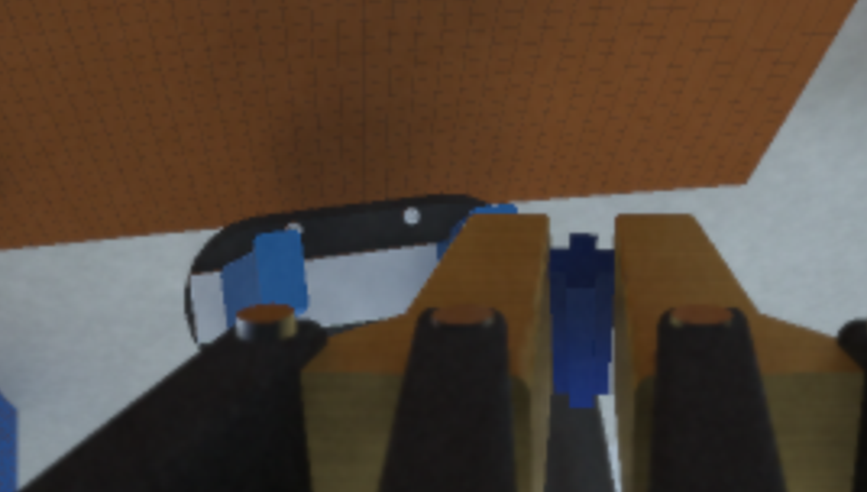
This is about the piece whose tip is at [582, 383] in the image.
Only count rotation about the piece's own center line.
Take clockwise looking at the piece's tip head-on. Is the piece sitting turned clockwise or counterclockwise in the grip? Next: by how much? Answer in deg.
counterclockwise, 3°
